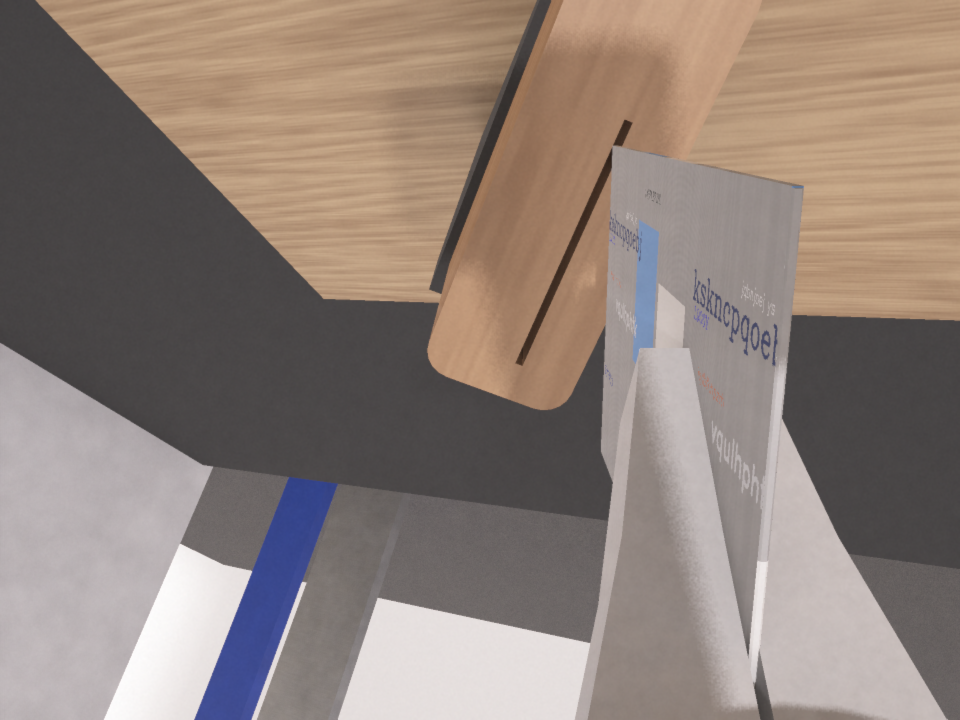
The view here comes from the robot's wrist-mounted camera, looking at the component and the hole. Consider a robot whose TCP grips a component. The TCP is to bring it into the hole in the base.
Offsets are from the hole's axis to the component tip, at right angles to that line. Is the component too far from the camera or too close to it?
Too far from the camera, by 2.1 mm.
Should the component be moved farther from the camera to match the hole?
No
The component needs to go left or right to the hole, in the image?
Left
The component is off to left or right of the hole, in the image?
Right
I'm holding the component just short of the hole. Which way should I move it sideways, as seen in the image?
Left.
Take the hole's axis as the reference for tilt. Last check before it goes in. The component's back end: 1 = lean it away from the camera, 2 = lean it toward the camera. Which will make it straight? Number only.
1
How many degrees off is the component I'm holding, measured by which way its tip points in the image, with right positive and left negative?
-5.7°
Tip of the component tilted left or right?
Left
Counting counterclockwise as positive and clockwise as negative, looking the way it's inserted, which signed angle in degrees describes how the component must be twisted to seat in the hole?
-21.1°
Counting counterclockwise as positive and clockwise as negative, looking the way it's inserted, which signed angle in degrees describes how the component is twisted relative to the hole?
21.1°
